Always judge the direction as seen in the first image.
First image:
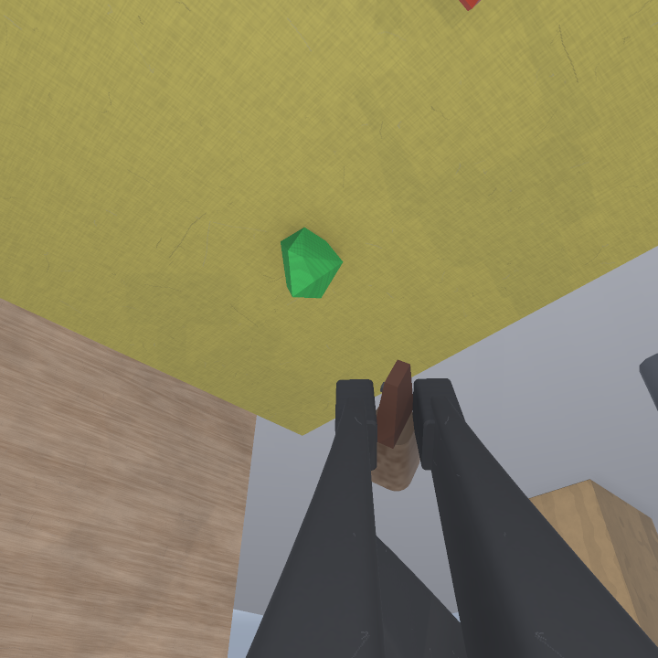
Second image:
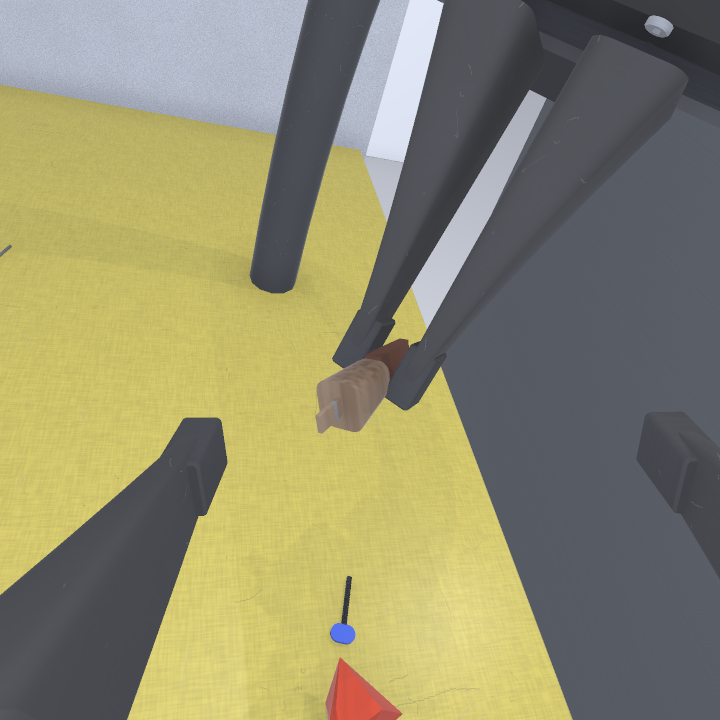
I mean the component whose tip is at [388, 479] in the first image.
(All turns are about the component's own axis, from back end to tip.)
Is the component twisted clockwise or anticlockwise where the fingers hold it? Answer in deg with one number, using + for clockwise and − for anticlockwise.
+27

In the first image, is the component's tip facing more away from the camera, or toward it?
Away

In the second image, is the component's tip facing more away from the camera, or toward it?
Toward

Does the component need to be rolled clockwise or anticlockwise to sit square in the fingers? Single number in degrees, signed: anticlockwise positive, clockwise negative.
+27
